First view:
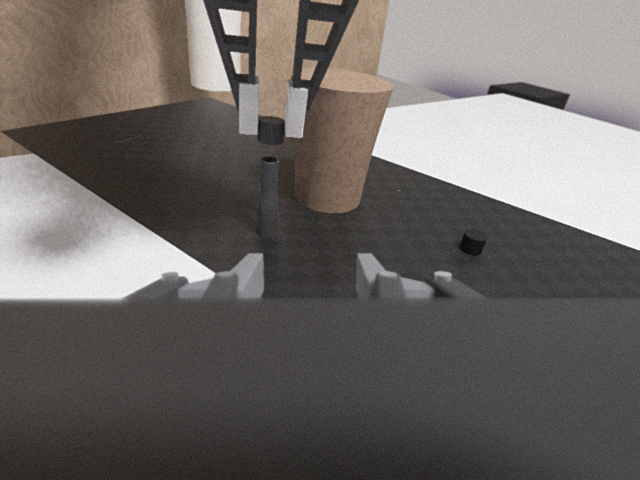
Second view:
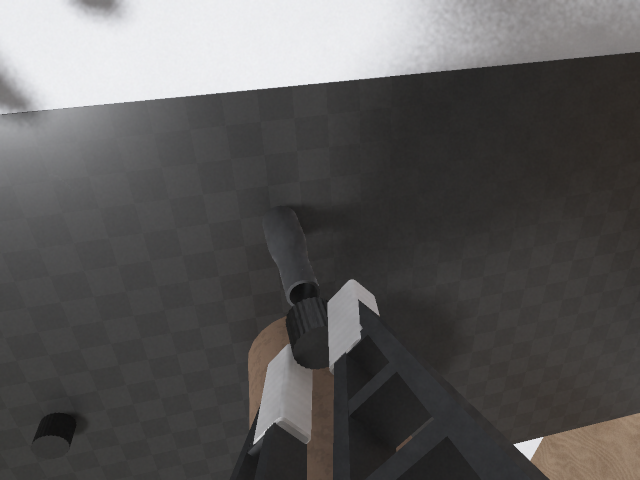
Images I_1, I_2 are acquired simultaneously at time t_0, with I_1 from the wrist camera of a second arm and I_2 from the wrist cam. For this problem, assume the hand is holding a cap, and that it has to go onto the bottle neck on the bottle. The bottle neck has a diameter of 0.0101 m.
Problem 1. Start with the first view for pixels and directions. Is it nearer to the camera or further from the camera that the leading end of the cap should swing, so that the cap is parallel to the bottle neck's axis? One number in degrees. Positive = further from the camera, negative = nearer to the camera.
0.9
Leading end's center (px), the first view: [270, 140]
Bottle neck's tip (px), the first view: [269, 159]
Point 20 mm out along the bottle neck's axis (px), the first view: [271, 124]
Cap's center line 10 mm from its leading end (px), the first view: [271, 122]
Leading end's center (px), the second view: [311, 318]
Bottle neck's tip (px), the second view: [303, 295]
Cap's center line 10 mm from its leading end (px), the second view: [319, 343]
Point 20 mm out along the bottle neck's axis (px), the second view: [318, 340]
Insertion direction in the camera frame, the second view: [-0.22, -0.47, 0.86]
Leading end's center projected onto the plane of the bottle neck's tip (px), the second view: [303, 295]
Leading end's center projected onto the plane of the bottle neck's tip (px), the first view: [269, 159]
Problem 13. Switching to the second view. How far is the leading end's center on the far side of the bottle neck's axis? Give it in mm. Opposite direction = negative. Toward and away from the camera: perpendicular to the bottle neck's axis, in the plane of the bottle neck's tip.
0
